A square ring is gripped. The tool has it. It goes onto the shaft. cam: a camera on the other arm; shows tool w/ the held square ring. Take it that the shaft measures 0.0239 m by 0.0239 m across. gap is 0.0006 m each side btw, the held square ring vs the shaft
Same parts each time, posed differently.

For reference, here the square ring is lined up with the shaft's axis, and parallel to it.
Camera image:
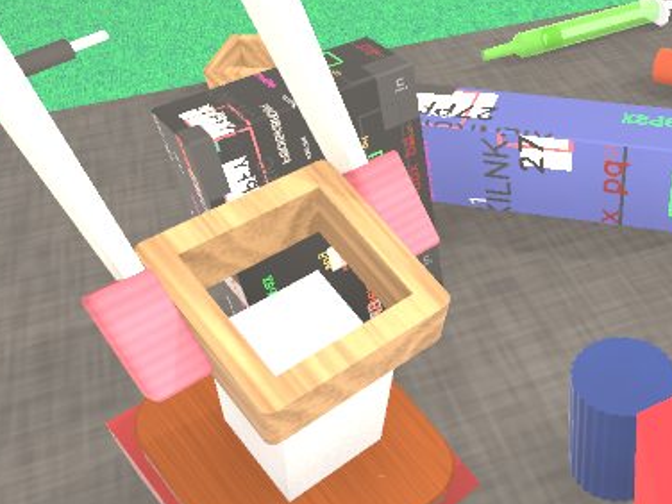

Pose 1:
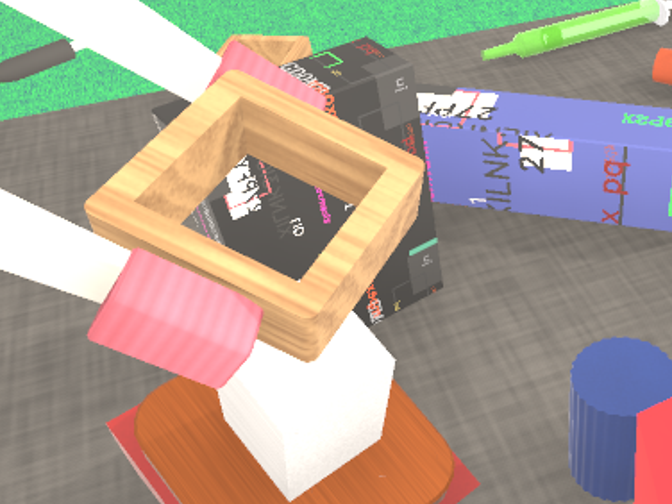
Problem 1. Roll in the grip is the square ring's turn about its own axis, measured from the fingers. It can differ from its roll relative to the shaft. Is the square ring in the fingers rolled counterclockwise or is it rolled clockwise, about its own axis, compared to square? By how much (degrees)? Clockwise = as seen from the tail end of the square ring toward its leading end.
clockwise, 21°
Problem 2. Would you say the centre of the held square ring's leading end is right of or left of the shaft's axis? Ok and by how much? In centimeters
left, 0.4 cm
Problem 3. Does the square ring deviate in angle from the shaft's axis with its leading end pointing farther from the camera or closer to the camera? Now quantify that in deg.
closer, 2°
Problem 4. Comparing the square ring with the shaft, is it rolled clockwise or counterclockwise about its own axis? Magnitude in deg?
counterclockwise, 24°
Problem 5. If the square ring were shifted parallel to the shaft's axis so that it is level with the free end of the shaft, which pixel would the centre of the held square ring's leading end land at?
(278, 312)

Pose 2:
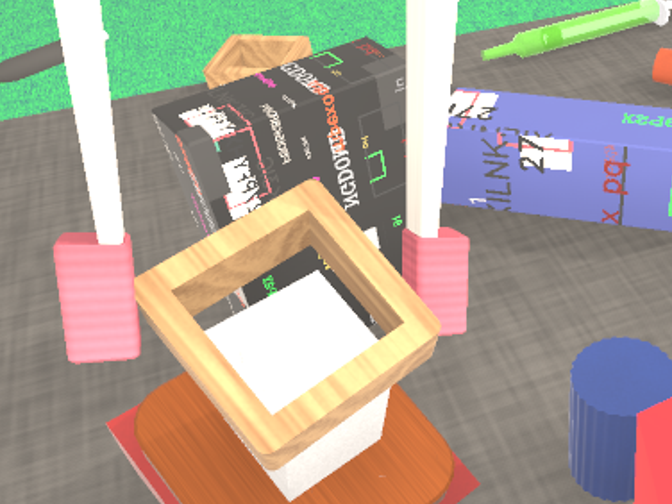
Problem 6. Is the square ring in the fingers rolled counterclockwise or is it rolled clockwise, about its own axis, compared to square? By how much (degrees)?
counterclockwise, 29°
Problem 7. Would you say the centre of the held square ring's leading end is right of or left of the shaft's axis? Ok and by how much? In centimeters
left, 0.1 cm
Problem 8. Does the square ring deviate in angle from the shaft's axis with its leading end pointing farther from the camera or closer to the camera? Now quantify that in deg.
farther, 8°
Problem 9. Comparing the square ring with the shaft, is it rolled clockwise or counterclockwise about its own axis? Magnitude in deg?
counterclockwise, 1°
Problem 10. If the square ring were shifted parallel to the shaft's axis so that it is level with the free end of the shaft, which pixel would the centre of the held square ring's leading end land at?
(295, 354)

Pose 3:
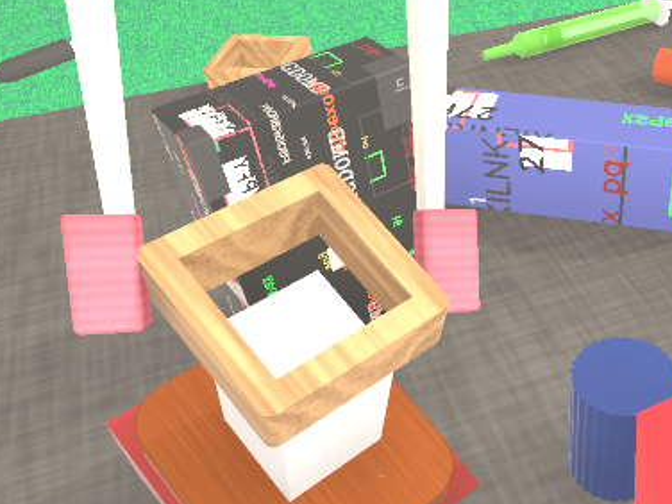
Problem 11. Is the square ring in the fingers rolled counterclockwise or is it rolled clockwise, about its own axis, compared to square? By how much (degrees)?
counterclockwise, 30°
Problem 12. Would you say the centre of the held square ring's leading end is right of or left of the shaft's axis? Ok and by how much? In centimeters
0.0 cm
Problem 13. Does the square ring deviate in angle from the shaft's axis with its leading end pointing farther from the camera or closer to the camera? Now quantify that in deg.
0°
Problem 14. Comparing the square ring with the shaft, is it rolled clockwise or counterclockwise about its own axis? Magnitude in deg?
0°
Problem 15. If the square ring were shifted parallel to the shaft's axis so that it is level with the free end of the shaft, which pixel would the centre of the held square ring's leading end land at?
(301, 346)

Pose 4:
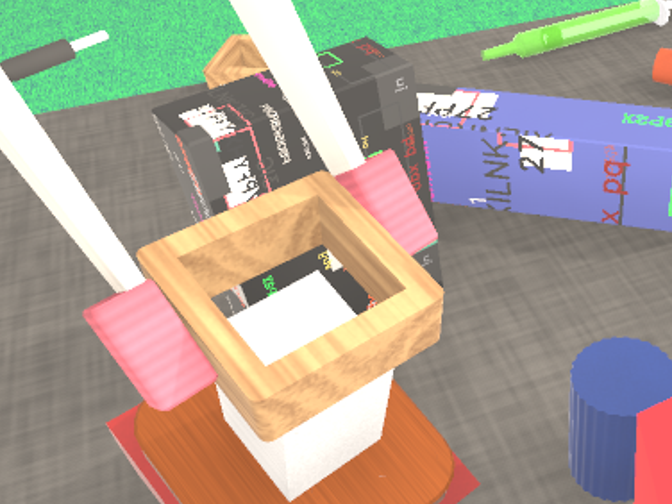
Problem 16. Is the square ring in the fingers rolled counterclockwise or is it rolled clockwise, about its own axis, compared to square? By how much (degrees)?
clockwise, 5°
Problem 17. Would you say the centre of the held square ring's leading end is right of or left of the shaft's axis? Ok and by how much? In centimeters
0.0 cm
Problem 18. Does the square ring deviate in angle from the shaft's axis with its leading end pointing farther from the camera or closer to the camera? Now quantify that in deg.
closer, 7°
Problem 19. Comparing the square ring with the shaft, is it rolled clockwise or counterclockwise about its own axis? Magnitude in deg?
clockwise, 2°
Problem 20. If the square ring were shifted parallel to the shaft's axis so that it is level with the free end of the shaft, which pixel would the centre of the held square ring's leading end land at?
(301, 347)

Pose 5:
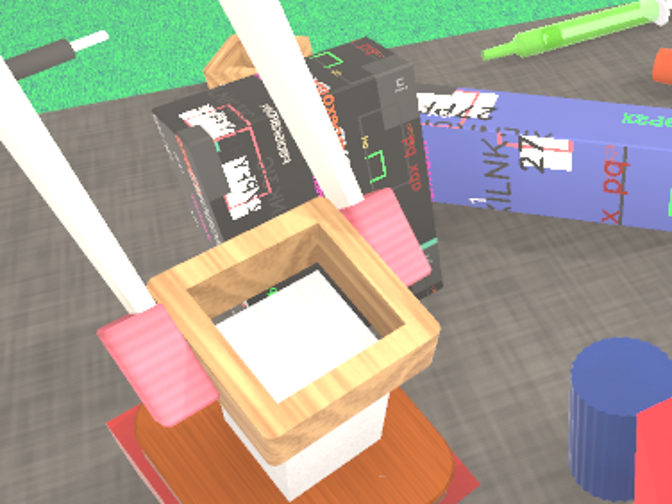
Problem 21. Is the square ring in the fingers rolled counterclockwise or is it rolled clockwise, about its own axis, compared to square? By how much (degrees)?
0°
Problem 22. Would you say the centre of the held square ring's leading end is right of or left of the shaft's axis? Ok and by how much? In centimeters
0.0 cm
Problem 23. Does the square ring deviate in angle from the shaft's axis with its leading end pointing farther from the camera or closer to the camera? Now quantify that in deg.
0°
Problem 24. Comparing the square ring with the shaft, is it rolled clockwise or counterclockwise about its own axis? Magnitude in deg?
0°
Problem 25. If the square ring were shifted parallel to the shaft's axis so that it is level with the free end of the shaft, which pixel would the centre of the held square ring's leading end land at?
(300, 345)

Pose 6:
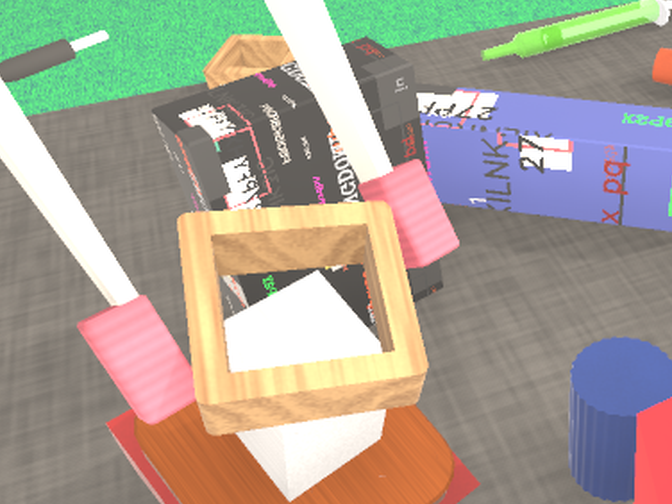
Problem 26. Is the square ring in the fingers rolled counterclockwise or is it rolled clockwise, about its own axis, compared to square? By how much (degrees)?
clockwise, 27°
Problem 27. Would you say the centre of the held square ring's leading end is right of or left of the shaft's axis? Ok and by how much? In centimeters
0.0 cm
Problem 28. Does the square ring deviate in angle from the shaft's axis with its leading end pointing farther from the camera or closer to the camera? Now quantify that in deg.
0°
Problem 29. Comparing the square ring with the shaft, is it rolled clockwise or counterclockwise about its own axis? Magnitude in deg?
clockwise, 27°
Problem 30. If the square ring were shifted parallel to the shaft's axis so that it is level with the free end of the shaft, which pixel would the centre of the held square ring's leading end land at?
(303, 346)

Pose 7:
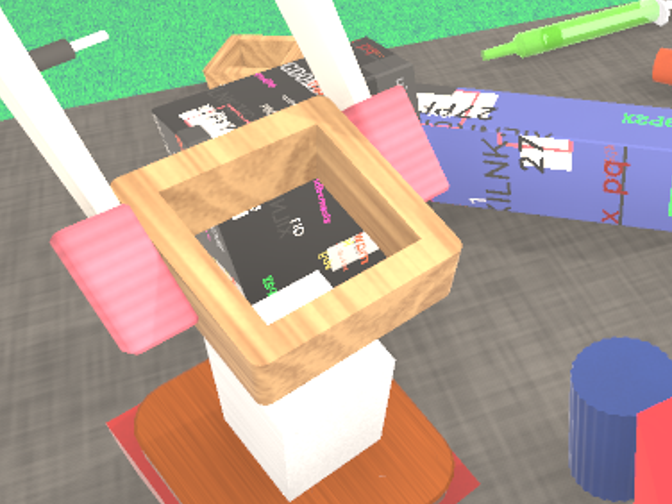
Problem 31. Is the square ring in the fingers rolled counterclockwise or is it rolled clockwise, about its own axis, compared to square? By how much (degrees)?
0°
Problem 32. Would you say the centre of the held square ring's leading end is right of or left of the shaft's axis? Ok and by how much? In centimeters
0.0 cm
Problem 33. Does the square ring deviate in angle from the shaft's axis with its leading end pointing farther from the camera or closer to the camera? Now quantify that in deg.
0°
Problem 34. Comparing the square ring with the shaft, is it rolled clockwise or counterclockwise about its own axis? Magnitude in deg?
0°
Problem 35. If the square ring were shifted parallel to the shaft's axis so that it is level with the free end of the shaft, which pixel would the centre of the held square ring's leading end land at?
(299, 345)
